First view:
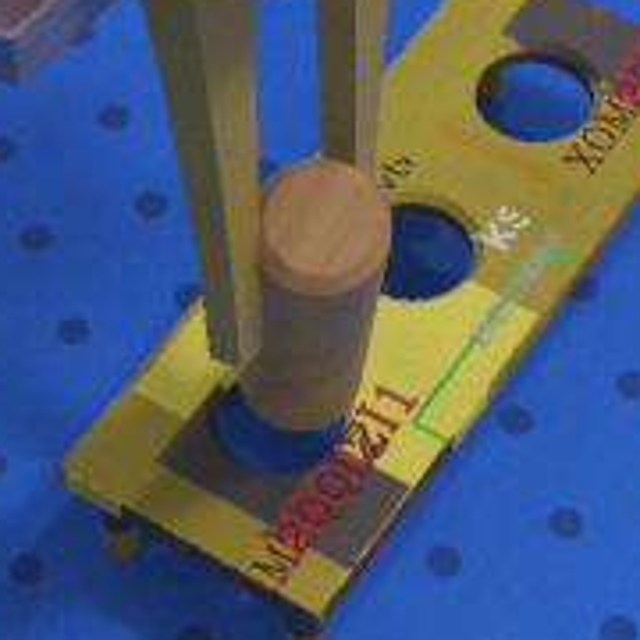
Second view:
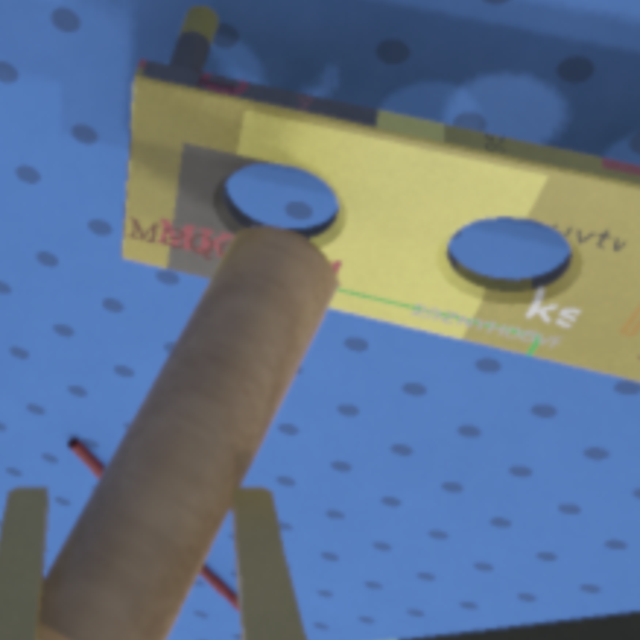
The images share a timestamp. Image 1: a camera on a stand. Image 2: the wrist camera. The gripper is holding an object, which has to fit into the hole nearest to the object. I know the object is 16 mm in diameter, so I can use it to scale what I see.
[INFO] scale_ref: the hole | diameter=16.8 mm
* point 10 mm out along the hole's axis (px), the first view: [280, 370]
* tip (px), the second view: [290, 252]
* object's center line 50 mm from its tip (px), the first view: [316, 251]
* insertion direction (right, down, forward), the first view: [0.03, 0.58, 0.81]
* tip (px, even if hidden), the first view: [299, 375]
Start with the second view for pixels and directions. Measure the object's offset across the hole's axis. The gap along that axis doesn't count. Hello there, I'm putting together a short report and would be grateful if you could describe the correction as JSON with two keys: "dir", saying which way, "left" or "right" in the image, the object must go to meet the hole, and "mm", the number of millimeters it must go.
{"dir": "left", "mm": 3}
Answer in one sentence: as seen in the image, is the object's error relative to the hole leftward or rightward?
Its error is rightward.
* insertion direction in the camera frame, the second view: [0.24, -0.71, 0.66]
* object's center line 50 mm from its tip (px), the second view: [117, 584]
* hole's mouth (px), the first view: [280, 413]
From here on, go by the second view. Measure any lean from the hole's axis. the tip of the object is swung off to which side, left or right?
right
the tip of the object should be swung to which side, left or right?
left
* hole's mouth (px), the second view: [278, 210]
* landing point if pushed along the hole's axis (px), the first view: [299, 402]
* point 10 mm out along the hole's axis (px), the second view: [267, 263]
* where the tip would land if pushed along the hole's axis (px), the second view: [297, 219]
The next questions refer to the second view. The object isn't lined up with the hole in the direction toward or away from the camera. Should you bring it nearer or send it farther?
Nearer
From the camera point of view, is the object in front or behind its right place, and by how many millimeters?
Behind, 1 mm
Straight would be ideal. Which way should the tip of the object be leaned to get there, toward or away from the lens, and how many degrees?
Away from the lens, 11°
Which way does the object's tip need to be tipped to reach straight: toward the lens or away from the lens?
Away from the lens, by 11°.
